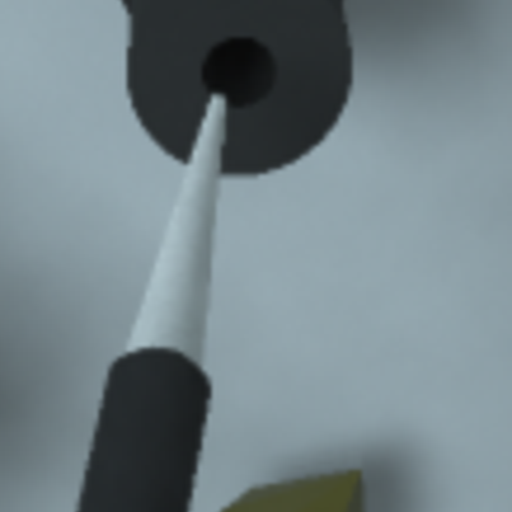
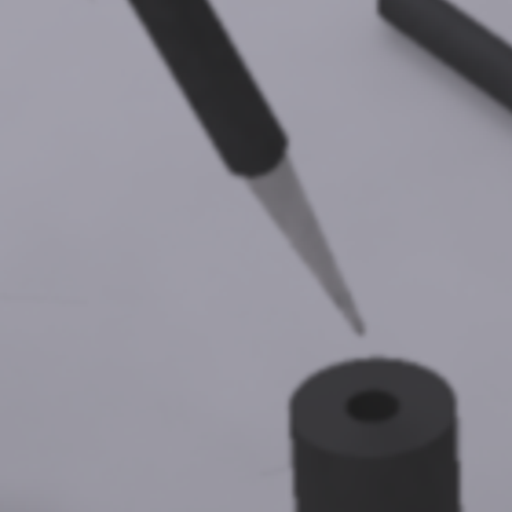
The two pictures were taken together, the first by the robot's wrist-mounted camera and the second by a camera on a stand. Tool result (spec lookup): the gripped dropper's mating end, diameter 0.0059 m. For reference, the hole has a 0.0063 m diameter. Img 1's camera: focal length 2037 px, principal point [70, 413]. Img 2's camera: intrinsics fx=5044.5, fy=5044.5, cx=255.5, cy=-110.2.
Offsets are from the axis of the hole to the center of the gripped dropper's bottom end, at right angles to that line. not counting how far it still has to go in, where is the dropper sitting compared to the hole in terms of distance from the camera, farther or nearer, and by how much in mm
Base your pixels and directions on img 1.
nearer, 1.0 mm
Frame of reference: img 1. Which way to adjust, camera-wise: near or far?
Far.
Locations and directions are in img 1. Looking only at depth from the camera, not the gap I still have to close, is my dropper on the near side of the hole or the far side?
It's on the near side.
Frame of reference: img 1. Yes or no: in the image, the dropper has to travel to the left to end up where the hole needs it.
No
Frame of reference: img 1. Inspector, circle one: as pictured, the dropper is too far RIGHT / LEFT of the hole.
Left
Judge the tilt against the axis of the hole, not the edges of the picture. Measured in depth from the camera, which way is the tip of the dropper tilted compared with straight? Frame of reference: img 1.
Toward the camera
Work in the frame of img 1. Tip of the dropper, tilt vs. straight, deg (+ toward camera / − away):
20°
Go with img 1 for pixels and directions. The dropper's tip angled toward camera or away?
toward
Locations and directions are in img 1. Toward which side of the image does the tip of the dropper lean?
Right
